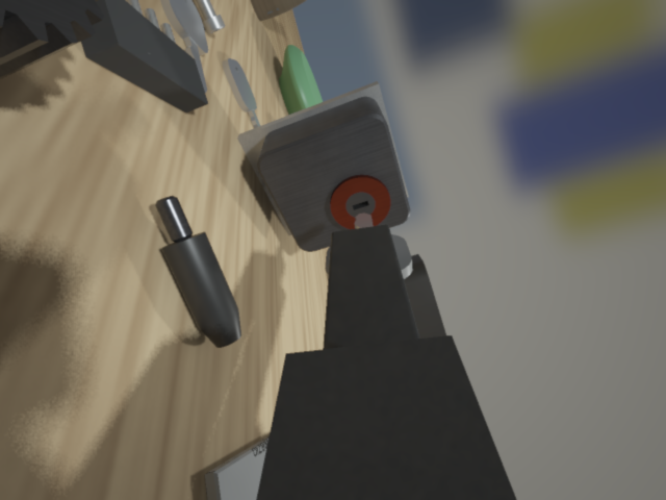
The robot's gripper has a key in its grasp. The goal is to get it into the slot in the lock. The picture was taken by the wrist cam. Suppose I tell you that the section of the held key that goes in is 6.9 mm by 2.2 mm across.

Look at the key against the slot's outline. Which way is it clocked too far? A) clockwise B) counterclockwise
A

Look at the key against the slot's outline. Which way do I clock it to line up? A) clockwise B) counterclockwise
B

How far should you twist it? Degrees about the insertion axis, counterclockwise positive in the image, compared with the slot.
+11

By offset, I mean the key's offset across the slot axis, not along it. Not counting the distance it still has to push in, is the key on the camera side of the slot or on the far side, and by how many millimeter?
On the camera side, 3.2 mm.

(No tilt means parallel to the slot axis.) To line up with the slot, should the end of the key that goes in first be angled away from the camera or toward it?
toward

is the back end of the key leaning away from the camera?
no
